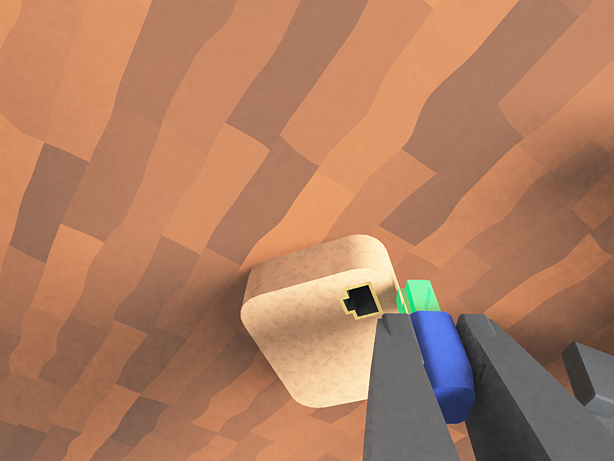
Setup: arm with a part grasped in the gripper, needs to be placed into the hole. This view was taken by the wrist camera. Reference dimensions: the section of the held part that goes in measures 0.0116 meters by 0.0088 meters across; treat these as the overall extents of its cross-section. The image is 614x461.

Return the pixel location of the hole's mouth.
[362, 301]
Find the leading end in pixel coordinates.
[415, 294]
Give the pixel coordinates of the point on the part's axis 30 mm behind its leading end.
[440, 377]
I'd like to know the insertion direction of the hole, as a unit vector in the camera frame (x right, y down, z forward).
[0.03, -0.56, 0.83]
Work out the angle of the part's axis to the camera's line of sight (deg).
42°
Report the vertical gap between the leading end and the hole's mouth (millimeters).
1.4 mm
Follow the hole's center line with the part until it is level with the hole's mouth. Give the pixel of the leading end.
[414, 291]
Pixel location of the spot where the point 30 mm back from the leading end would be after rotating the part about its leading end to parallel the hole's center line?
[439, 381]
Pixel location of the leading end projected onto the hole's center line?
[363, 304]
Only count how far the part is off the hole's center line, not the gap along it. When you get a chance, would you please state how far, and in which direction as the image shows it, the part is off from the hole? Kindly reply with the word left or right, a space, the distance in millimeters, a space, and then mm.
right 15.9 mm
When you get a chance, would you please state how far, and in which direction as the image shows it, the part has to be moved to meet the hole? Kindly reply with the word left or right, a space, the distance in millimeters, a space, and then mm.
left 15.9 mm
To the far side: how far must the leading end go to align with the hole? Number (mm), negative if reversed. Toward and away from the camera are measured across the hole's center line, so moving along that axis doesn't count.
+0.5
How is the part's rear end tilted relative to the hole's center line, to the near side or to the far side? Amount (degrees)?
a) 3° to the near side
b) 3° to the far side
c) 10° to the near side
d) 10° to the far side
a
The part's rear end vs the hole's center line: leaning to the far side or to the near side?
near side
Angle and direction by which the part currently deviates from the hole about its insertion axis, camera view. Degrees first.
22° clockwise
